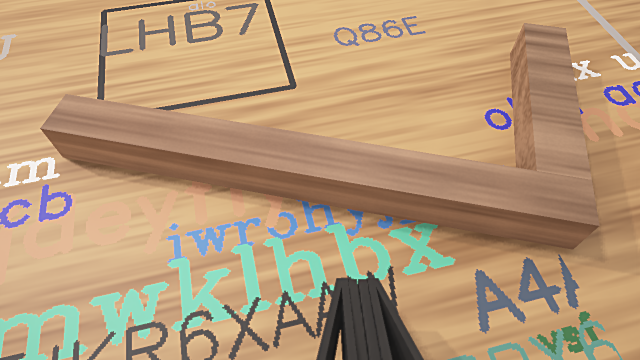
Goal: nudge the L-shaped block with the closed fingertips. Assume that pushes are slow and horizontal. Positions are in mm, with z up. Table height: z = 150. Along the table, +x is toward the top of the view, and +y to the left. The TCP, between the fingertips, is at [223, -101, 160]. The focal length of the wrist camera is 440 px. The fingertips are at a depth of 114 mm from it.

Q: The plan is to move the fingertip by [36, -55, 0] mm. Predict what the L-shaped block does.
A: It slides, and turns counterclockwise by about 10° (seen from above).

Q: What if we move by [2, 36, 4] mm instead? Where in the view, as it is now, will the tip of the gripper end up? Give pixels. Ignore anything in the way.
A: [216, 284]
